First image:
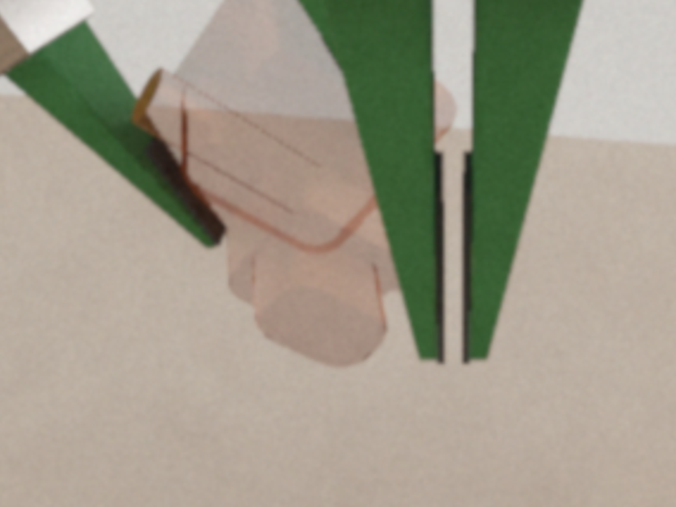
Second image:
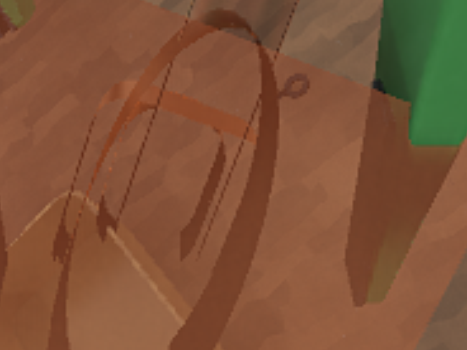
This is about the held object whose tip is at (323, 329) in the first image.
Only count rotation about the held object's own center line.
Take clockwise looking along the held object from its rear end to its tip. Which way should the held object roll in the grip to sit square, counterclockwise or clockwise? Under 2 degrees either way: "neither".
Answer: counterclockwise
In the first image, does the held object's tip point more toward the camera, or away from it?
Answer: toward
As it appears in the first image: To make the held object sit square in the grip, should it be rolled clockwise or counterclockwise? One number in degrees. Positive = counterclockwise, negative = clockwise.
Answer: -20
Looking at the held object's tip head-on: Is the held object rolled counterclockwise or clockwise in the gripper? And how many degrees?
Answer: counterclockwise, 20 degrees
